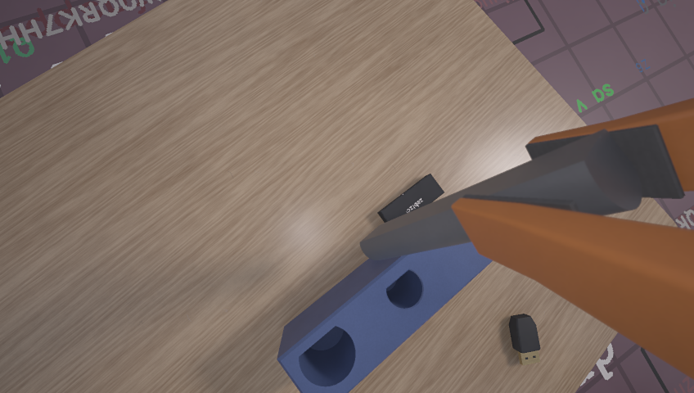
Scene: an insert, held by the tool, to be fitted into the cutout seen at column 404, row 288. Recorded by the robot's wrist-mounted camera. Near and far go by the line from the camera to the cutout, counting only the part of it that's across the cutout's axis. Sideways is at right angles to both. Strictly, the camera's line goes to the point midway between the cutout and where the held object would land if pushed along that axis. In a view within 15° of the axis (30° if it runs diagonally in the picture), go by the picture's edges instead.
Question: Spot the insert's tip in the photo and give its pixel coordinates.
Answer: (375, 241)
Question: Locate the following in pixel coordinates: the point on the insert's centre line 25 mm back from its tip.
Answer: (404, 232)
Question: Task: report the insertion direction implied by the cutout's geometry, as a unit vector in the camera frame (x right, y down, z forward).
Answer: [-0.14, 0.14, 0.98]
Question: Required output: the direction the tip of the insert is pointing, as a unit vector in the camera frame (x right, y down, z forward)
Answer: [-0.38, 0.31, 0.87]
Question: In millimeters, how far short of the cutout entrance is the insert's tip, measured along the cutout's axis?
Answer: 8.3 mm
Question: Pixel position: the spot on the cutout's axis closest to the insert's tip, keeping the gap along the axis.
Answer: (410, 292)
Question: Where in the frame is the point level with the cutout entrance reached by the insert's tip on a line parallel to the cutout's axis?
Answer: (371, 241)
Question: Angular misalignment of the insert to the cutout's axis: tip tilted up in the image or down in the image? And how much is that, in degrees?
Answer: 14.9° down
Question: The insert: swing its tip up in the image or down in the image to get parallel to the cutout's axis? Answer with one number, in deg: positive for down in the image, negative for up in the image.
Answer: -14.9
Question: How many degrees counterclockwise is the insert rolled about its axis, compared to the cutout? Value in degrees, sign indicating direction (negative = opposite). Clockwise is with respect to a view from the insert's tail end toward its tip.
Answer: 0.0
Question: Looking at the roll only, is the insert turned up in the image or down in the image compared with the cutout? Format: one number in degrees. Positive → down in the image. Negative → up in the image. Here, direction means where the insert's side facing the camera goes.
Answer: 0.0
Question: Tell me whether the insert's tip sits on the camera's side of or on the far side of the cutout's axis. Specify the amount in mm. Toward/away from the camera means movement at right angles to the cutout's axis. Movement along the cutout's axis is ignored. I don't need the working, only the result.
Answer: 25.1 mm to the camera's side
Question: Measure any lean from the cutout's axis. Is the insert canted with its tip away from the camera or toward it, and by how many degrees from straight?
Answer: Tip toward the camera, 9.8°
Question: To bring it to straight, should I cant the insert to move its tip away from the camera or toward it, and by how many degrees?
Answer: Tip away from the camera, 9.8°
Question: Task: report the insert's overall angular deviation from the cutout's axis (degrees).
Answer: 17.7
